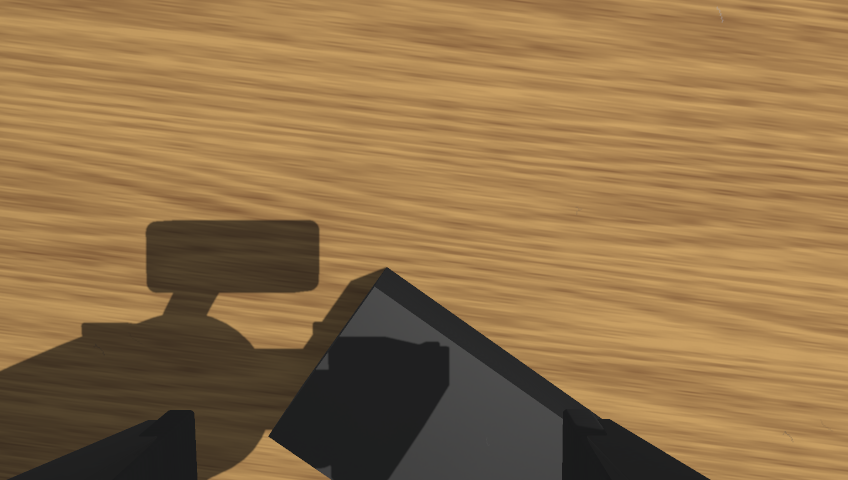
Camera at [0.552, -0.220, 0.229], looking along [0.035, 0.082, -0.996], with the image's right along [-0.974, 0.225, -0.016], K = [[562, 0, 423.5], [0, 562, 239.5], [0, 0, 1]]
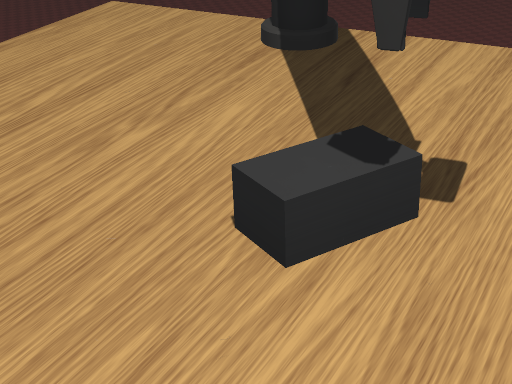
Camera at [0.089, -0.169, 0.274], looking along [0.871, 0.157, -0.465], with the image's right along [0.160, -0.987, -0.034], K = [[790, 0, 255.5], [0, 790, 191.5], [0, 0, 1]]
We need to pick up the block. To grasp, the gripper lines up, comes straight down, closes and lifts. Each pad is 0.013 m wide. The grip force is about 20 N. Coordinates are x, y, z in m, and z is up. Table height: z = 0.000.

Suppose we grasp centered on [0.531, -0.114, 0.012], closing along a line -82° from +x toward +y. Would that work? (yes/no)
no
